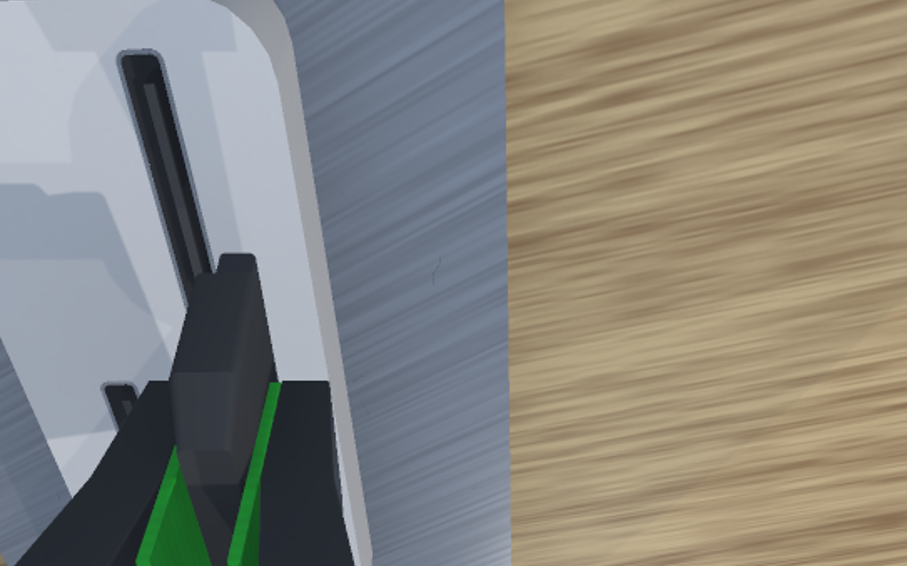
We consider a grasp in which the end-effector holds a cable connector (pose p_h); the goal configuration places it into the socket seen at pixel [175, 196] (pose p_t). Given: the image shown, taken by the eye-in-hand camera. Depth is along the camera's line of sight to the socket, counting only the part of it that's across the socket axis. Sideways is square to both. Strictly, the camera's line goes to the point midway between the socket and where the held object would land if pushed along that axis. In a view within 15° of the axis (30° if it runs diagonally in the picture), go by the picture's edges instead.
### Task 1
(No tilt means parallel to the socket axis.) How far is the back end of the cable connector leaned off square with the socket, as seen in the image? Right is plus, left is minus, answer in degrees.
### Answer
4°

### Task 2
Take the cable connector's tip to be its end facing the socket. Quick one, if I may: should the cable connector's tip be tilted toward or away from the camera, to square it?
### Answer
Away

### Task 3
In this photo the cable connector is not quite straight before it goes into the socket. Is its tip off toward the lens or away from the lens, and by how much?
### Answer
Toward the lens, 5°

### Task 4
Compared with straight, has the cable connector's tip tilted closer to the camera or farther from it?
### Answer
Closer to the camera.

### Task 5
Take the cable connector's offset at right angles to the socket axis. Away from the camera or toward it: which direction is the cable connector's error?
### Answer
Away from the camera.

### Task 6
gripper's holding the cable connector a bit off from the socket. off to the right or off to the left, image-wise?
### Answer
to the right

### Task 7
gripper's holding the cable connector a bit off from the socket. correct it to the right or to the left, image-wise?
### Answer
to the left

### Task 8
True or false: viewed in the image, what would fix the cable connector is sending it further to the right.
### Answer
False

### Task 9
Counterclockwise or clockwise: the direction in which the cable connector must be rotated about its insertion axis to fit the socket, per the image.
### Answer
counterclockwise

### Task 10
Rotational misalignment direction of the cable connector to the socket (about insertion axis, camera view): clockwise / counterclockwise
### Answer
clockwise

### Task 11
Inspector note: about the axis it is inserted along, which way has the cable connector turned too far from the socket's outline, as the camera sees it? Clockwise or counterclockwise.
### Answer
clockwise
